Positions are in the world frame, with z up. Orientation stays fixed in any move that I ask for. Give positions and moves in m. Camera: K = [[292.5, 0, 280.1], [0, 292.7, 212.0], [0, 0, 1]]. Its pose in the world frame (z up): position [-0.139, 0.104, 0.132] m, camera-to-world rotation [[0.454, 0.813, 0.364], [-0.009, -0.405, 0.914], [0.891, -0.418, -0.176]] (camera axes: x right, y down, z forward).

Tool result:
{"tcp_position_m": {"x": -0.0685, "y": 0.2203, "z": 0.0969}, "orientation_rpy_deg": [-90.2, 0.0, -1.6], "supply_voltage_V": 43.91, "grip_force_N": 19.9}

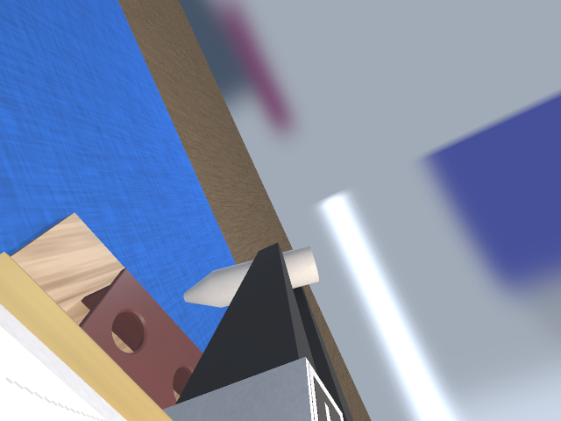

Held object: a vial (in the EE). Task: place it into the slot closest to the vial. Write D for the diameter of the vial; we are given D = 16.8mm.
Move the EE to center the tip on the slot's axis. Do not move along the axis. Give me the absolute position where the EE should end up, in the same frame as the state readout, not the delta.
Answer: {"x": -0.0713, "y": 0.2082, "z": 0.0969}
